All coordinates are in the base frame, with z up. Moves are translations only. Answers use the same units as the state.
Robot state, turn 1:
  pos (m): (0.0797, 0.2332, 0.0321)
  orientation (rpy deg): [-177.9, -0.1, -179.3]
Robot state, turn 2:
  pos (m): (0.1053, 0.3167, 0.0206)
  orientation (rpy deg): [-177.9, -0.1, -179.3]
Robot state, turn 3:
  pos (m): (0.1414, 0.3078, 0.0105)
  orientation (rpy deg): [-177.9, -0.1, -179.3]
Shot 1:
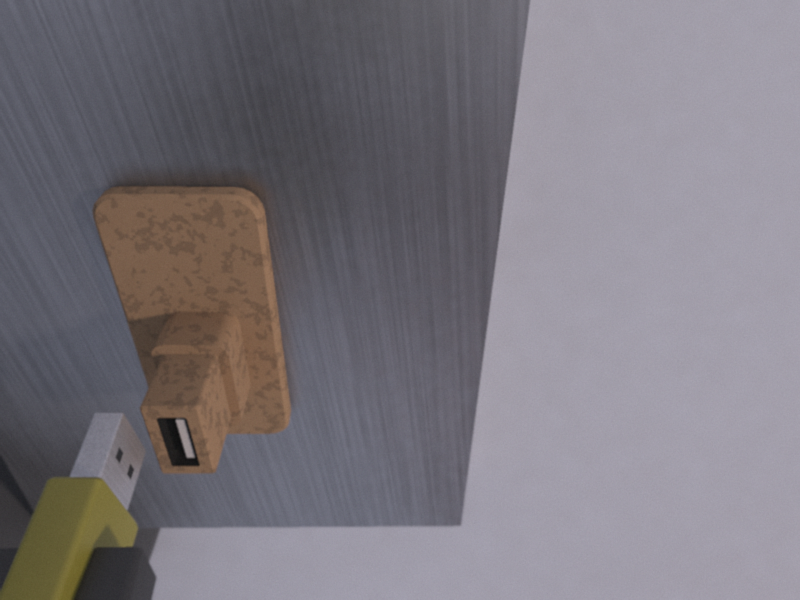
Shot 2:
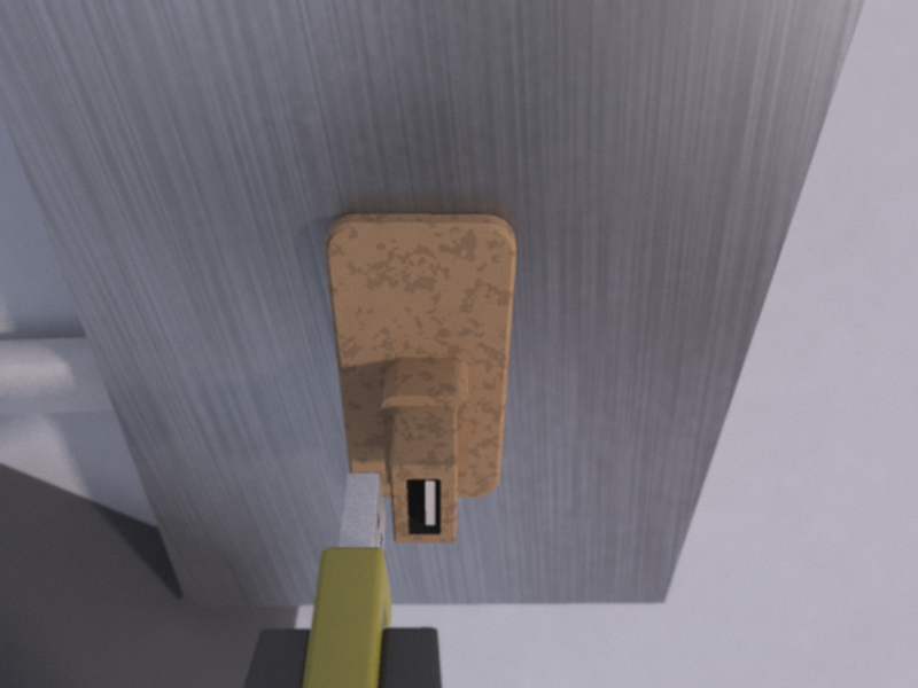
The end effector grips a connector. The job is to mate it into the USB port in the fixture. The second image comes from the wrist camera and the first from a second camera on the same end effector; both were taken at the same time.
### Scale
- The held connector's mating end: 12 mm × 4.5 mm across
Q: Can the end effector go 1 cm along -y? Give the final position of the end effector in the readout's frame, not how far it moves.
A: (0.1414, 0.2978, 0.0105)

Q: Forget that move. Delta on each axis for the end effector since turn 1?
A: (0.0617, 0.0746, -0.0216)

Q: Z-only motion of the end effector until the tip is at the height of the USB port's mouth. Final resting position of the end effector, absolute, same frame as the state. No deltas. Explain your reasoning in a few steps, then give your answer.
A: Now at (0.1414, 0.3078, 0.0105)
Move by (0.0000, 0.0000, -0.0012)
x: 0.1414 + 0.0000 = 0.1414
y: 0.3078 + 0.0000 = 0.3078
z: 0.0105 - 0.0012 = 0.0093
Answer: (0.1414, 0.3078, 0.0093)

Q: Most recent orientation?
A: [-177.9, -0.1, -179.3]
